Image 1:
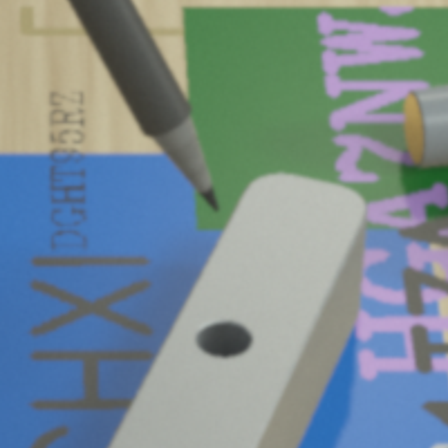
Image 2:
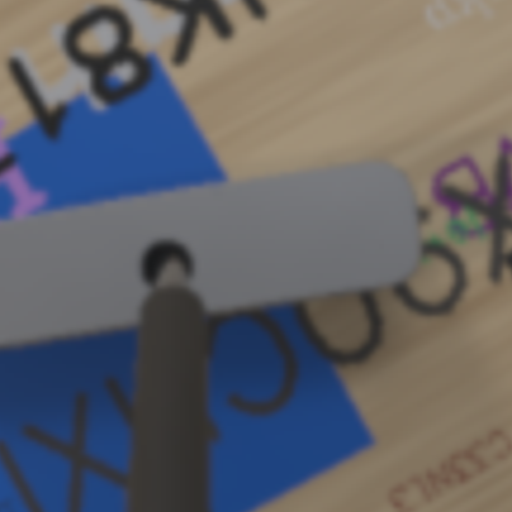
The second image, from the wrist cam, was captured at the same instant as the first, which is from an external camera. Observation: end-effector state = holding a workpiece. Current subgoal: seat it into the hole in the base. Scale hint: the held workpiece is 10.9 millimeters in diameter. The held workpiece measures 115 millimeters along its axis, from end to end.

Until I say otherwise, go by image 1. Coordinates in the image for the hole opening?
[223, 338]
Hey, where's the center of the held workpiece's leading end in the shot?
[217, 210]
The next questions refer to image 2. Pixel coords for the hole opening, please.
[166, 266]
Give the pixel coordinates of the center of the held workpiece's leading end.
[174, 256]
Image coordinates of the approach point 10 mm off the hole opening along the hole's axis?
[161, 264]
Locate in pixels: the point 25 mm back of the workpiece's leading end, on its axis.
[172, 322]
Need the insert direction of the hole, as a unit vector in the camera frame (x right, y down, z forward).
[0.10, -0.07, 0.99]
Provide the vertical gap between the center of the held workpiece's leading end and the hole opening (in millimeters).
37.6 mm
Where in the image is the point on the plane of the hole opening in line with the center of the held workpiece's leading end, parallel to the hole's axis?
[192, 266]
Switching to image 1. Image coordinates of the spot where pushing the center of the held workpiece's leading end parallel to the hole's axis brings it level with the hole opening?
[211, 354]
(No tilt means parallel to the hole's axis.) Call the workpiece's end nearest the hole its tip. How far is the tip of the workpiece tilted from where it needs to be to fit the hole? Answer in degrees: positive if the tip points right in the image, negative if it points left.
+28°
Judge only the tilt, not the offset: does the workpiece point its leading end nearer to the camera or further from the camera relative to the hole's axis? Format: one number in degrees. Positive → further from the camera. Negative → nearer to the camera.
-8
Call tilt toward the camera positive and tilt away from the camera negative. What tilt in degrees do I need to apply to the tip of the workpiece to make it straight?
-8°
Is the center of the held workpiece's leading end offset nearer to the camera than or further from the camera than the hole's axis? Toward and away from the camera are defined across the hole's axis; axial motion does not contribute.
Nearer
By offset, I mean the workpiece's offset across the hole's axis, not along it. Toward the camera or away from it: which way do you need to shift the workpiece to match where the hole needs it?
Away
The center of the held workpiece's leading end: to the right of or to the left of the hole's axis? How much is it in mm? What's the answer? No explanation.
Left, 2.4 mm
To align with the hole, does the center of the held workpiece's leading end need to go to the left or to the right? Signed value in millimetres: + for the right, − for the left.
+2.4
